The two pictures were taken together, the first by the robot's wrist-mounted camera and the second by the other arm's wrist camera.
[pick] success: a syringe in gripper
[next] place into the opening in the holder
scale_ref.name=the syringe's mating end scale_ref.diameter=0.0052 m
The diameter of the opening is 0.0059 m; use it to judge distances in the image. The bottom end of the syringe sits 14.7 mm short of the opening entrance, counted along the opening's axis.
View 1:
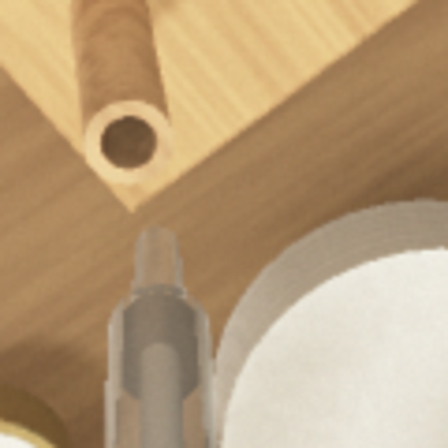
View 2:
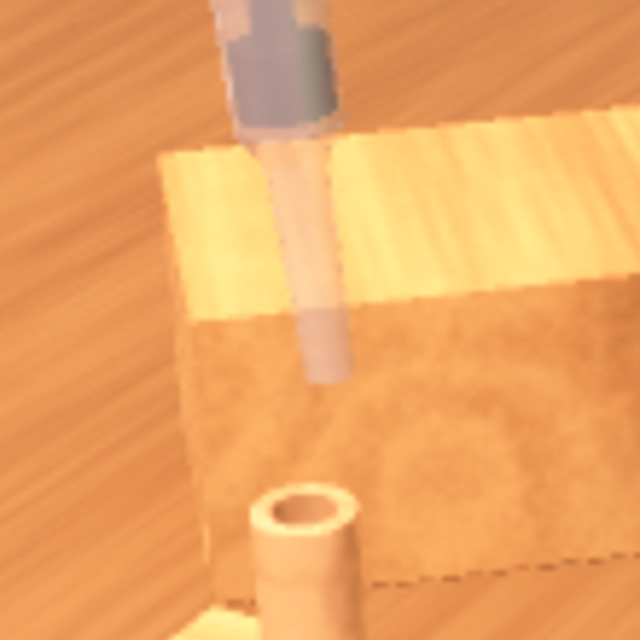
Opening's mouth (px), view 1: (128, 142)
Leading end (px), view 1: (157, 246)
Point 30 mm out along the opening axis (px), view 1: (149, 272)
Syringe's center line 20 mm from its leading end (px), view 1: (159, 323)
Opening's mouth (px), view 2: (303, 509)
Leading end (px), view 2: (331, 374)
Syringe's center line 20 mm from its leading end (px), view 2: (293, 147)
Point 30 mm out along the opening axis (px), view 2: (280, 188)
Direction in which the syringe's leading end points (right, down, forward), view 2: [0.13, 0.93, 0.34]
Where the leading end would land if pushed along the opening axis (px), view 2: (341, 529)
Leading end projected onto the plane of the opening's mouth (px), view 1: (147, 184)
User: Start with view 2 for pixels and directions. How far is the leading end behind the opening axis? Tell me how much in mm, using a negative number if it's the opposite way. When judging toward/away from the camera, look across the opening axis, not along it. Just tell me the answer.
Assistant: -4
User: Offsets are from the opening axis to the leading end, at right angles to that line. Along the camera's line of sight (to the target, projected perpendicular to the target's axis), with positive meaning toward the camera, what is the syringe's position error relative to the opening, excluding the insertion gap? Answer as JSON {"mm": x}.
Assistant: {"mm": 4}
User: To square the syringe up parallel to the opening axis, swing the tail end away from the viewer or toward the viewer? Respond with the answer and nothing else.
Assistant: Toward
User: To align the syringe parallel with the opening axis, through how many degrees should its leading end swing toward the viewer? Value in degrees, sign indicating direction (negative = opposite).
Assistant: -4
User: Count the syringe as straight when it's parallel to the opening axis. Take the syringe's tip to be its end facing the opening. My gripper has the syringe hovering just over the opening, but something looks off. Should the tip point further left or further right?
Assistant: Further left.
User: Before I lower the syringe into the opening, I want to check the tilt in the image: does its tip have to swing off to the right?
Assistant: No
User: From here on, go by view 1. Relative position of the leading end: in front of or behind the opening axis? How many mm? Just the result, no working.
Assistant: 5 mm behind
